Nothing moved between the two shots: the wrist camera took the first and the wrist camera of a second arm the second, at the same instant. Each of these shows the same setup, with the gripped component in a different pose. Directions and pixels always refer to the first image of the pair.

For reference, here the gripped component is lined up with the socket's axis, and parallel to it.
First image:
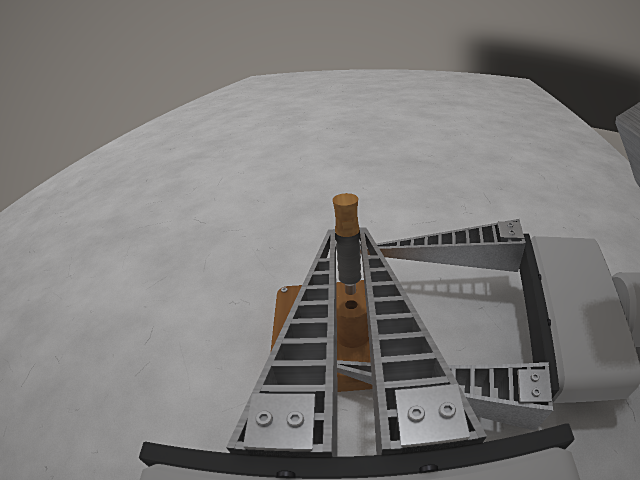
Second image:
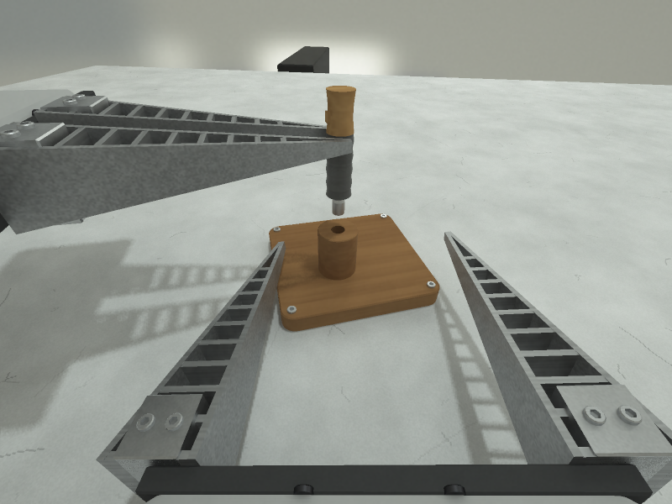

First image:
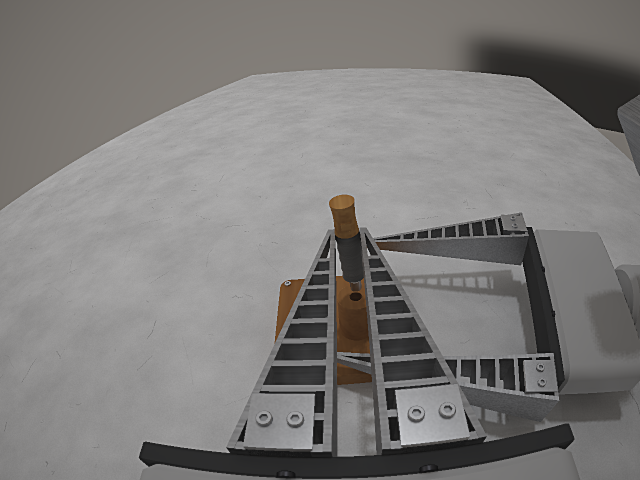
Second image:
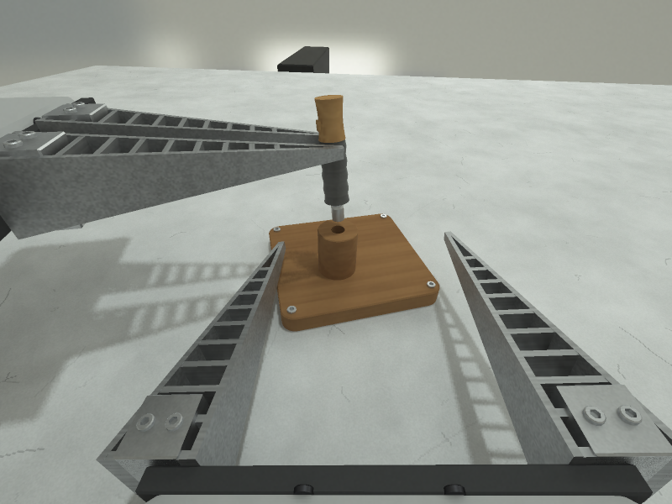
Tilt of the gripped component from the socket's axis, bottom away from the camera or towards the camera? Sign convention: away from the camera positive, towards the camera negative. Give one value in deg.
4
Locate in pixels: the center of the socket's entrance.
(355, 296)
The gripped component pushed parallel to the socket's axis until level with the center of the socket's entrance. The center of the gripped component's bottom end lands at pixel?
(356, 296)
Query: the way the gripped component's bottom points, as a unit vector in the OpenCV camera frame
[0.18, 0.77, 0.61]

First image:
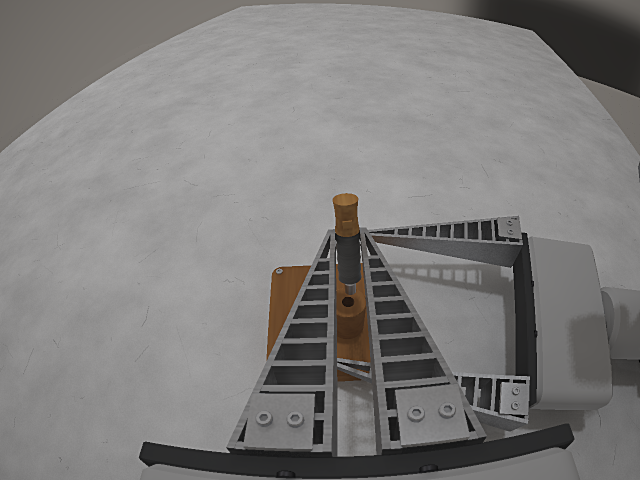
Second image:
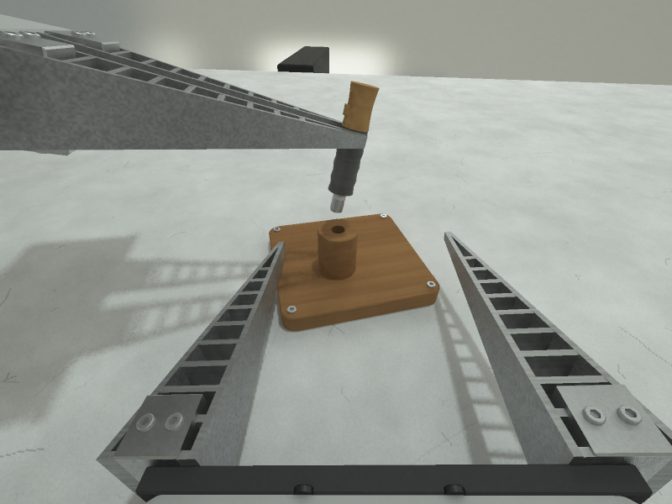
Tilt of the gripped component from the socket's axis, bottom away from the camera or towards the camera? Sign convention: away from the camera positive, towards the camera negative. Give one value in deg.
-12
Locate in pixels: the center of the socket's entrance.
(348, 301)
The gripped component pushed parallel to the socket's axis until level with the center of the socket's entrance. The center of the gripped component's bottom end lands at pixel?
(350, 303)
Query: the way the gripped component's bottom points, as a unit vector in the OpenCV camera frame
[0.09, 0.82, 0.56]
